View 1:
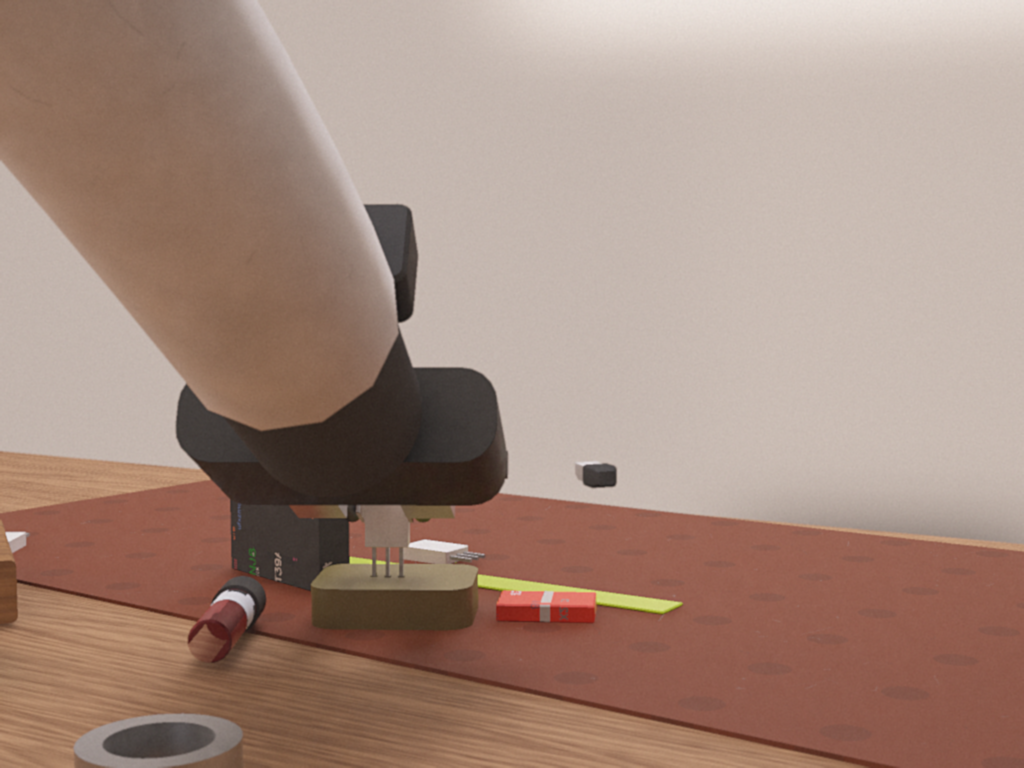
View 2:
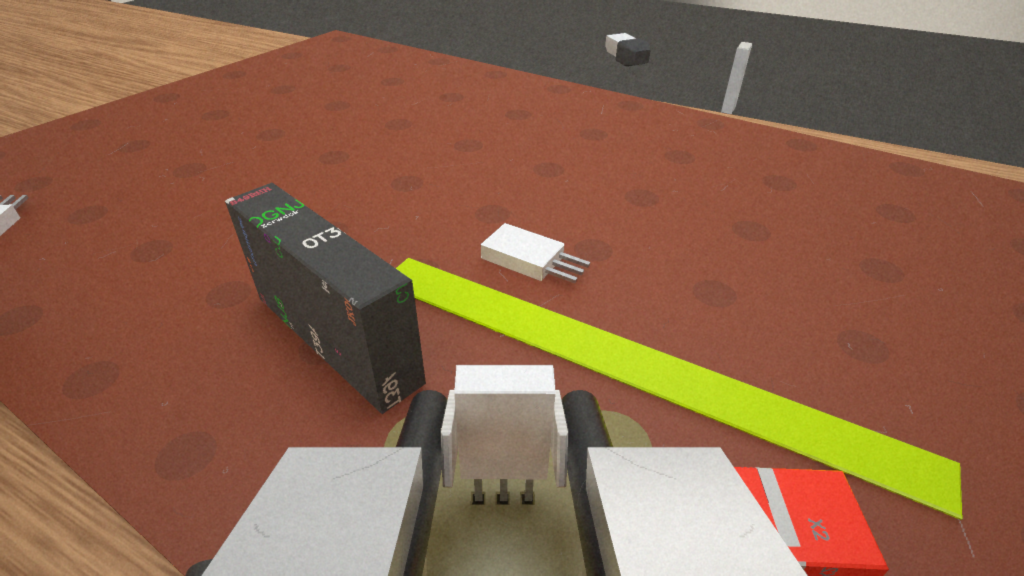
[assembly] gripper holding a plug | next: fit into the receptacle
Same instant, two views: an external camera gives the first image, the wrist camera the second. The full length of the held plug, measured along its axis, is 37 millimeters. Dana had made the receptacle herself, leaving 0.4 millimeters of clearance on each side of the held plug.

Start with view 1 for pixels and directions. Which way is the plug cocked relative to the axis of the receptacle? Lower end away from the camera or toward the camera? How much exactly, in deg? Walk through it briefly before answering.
Lower end at [387, 575]
20 mm back along its center line: [387, 523]
If it were straight, that would be at [387, 523]
The difference has a component of 0.0 px toward the camera
At about 0.47 px/mm, that's 0.0 / 0.47 = 0.0 mm
Its top leans asin(0.0 / 20) = 0° that way
So: 0°
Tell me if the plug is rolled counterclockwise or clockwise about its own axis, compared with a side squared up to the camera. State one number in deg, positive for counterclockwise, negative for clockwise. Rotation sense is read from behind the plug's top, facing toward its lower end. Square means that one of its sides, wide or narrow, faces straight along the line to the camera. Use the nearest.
-8
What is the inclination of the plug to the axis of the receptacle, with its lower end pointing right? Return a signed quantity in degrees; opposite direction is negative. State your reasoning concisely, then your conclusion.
Lower end at [387, 575]
20 mm back along its center line: [387, 523]
If it were straight, that would be at [387, 523]
The difference has a component of 0.3 px right
At about 2.68 px/mm, that's 0.3 / 2.68 = 0.1 mm
Its top leans asin(0.1 / 20) = 0° that way
So: 0
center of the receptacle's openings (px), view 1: [387, 576]
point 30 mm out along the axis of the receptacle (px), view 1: [386, 497]
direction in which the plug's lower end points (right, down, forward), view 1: [0.00, 1.00, 0.08]
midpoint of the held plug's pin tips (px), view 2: [503, 497]
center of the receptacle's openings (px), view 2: [502, 498]
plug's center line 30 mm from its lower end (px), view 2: [504, 403]
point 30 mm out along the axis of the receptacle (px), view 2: [502, 404]
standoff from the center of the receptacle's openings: 0.2 mm
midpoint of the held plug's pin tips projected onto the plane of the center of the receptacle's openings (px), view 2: [503, 498]
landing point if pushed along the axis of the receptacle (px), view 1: [387, 576]
